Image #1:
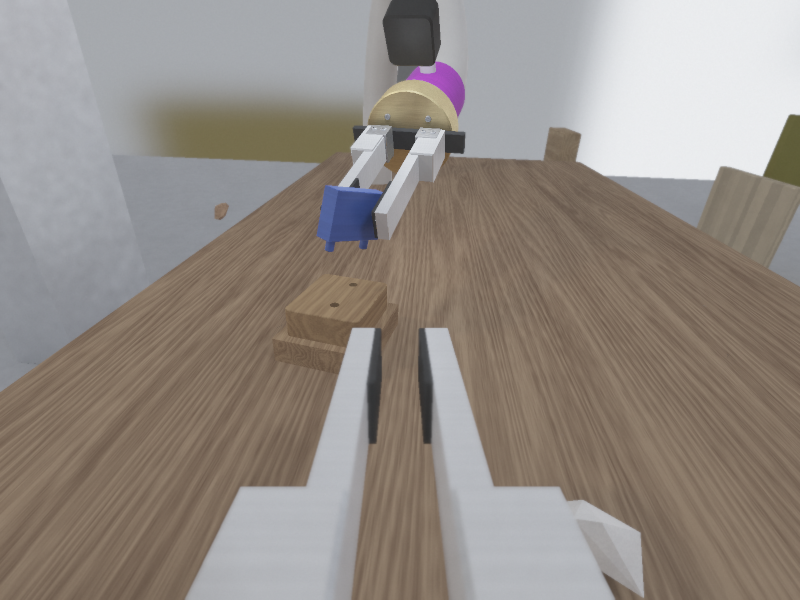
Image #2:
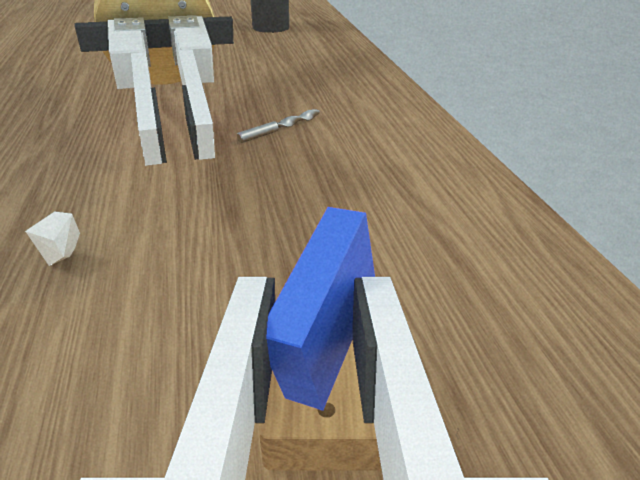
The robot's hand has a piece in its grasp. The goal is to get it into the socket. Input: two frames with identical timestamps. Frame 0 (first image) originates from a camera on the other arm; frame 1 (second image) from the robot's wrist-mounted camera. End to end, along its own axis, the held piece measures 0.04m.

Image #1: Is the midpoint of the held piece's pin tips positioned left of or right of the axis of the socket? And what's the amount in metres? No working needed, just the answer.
0.0026 m right

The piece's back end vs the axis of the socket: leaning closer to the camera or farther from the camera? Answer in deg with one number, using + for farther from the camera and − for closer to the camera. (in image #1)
4

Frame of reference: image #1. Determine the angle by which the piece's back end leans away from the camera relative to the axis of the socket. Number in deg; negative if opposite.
4

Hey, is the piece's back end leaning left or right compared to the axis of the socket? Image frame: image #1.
Right

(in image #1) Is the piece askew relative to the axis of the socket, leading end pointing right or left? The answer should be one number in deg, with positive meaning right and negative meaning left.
-13

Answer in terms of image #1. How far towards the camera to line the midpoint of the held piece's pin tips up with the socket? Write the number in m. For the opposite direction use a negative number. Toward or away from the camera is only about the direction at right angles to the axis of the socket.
0.0133

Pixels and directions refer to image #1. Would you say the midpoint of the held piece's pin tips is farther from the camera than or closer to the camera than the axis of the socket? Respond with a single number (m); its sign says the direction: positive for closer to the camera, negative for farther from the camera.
-0.0133

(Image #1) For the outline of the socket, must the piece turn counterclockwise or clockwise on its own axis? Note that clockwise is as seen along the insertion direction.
Counterclockwise

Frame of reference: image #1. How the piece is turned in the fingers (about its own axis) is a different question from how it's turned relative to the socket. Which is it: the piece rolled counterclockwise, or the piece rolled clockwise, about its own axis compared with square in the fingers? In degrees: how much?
23° clockwise
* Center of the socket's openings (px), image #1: (344, 294)
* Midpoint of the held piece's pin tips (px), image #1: (346, 249)
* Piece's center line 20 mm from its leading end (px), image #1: (352, 220)
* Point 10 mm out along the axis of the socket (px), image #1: (343, 280)
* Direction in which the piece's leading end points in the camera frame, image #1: [-0.24, 0.90, 0.36]
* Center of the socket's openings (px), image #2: (325, 373)
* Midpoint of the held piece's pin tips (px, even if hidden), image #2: (337, 351)
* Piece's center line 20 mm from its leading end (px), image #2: (327, 313)
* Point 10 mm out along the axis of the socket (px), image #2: (326, 354)
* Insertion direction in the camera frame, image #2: [0.00, 0.81, 0.59]
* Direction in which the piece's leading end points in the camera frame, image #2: [0.17, 0.69, 0.71]
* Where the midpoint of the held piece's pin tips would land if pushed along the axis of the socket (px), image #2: (335, 404)
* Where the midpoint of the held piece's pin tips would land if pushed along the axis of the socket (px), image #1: (347, 285)

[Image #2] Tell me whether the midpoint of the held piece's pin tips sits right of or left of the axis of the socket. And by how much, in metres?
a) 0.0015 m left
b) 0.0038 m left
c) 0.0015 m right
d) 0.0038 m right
d
